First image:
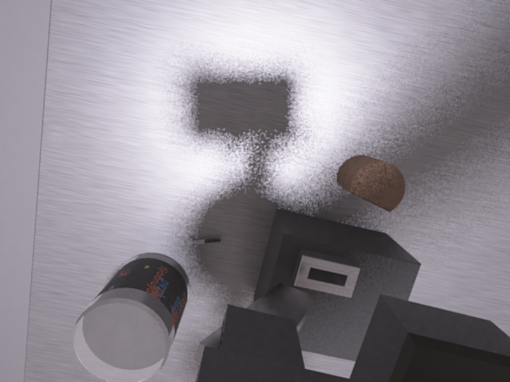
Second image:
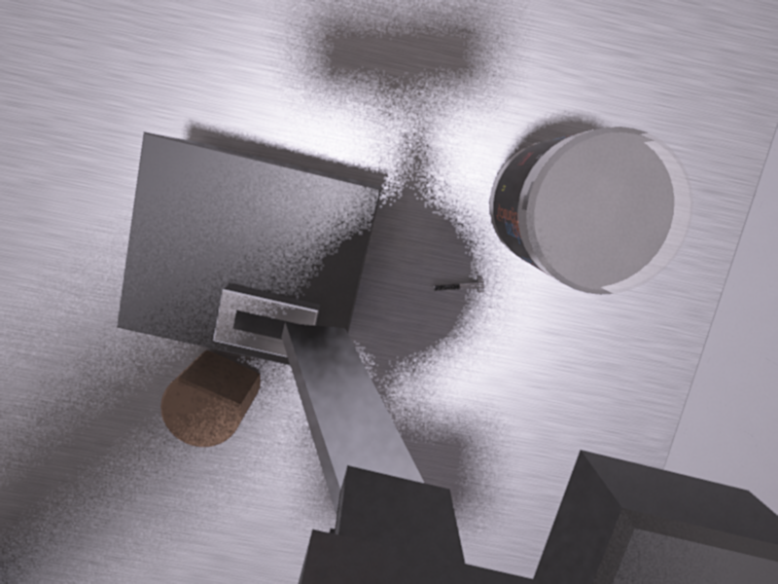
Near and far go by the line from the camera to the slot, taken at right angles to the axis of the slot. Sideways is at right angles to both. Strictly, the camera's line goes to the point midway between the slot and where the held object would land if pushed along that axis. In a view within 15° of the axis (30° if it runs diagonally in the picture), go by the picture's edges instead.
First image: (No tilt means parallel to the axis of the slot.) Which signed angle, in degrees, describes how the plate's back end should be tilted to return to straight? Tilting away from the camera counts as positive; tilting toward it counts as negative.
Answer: +21°

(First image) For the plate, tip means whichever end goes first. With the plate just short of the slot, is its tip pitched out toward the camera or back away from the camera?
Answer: Back away from the camera

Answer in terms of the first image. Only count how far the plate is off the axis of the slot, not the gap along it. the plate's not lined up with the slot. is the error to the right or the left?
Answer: to the left

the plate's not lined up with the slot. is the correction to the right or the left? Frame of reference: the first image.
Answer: to the right

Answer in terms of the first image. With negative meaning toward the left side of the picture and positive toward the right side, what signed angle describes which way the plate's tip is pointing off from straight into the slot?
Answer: +12°
